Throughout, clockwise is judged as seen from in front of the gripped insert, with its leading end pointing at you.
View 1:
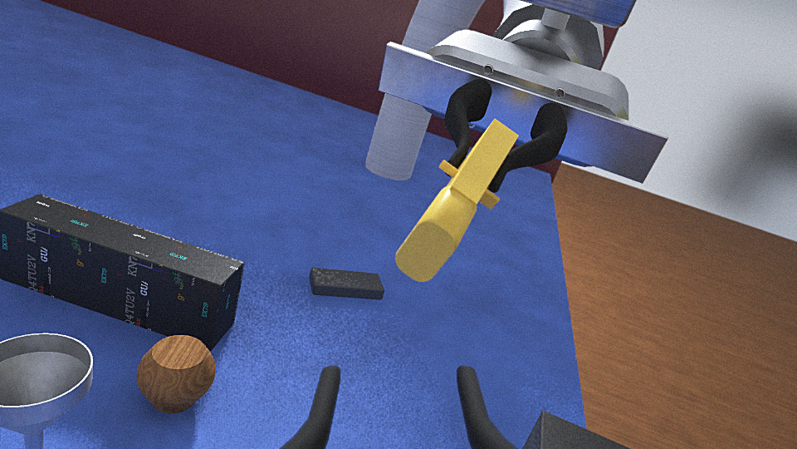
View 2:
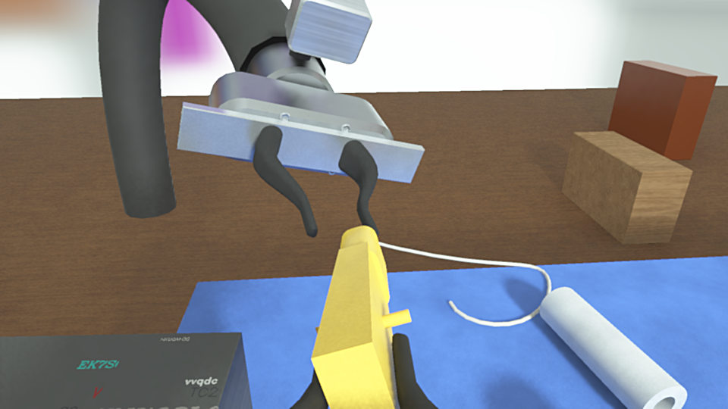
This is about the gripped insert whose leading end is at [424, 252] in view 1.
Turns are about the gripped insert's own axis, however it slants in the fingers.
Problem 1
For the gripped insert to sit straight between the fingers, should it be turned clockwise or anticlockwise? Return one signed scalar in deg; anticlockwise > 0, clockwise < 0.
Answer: 16.8
